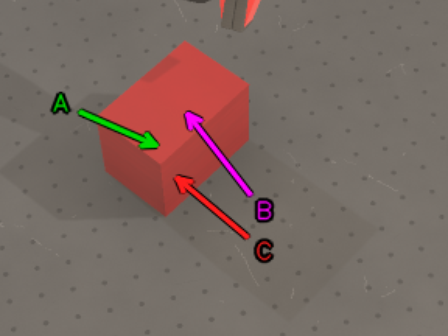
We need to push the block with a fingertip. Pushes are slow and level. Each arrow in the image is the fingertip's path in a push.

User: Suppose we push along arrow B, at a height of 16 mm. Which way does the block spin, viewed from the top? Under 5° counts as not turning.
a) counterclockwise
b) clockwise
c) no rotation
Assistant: a
